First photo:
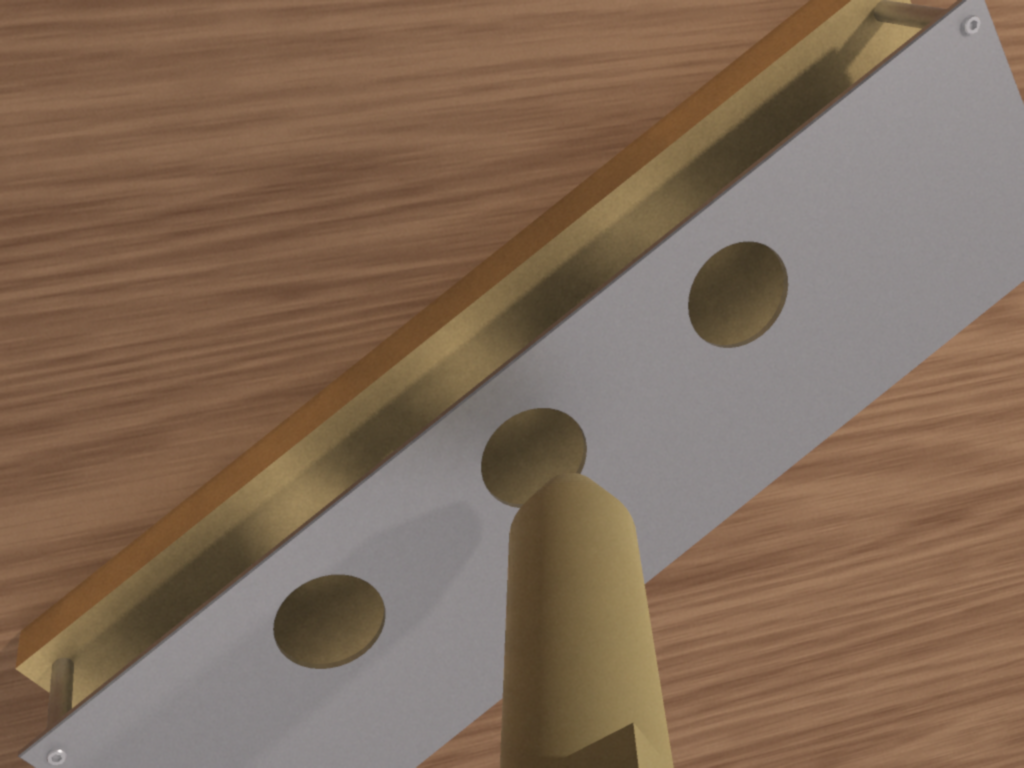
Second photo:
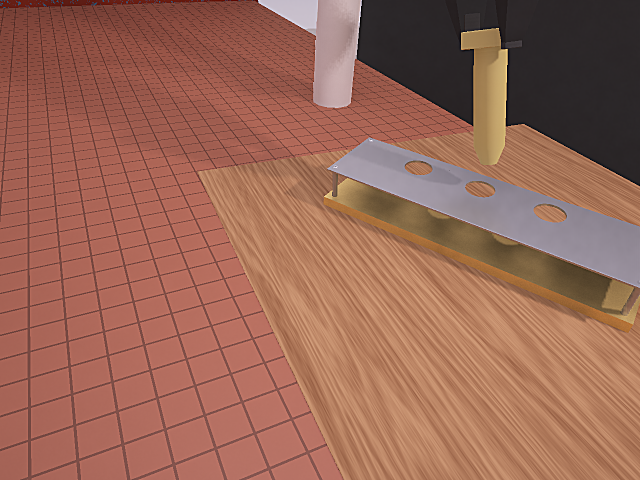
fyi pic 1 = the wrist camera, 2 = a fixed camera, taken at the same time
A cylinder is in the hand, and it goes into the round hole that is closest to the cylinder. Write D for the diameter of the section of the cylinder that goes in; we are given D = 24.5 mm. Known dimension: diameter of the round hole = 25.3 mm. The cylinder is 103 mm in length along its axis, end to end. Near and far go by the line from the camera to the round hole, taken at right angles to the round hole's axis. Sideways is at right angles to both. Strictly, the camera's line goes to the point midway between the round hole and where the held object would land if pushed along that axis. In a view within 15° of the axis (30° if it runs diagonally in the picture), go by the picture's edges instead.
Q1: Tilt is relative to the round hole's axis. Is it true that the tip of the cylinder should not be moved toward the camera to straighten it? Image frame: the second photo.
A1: Yes
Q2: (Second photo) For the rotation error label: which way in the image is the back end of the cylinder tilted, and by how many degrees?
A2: Left, 12°
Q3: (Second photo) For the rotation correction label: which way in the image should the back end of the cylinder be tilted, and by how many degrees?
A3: Right, 12°
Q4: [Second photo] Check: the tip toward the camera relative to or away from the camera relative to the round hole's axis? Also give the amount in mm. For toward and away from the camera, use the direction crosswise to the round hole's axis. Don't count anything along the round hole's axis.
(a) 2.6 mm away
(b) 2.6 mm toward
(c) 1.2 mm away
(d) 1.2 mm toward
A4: a
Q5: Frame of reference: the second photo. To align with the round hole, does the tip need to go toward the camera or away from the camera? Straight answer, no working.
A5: Toward
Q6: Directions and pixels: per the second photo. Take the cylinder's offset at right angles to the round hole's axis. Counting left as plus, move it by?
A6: 1.7 mm
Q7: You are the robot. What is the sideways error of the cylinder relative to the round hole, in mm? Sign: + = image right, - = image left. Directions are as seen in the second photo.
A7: +1.7 mm
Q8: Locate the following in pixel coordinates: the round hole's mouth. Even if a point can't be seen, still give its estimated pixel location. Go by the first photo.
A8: (534, 459)
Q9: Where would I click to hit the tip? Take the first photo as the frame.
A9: (570, 500)
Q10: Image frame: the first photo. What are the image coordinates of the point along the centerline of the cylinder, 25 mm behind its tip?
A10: (574, 569)
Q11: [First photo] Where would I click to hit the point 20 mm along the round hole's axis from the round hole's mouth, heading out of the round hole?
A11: (566, 502)
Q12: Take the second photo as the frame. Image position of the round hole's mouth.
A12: (480, 188)
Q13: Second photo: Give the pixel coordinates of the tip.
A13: (488, 163)
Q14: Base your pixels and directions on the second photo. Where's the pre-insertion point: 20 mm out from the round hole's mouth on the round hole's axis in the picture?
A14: (485, 168)
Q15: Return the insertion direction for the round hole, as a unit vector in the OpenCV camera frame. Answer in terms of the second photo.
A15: [0.00, 0.77, 0.64]
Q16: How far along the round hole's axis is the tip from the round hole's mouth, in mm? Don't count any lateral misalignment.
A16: 24.4 mm
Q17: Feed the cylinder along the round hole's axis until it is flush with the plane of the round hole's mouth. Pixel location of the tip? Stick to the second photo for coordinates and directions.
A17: (482, 187)
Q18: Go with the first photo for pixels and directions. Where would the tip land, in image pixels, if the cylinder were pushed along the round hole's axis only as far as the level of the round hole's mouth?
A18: (531, 447)
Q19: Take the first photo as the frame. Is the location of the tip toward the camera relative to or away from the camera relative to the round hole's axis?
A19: Toward
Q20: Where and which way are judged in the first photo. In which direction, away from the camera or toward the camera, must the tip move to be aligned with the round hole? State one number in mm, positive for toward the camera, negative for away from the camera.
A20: -3.0
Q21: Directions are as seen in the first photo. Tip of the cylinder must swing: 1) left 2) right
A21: 1
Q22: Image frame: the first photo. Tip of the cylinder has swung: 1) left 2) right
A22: 2
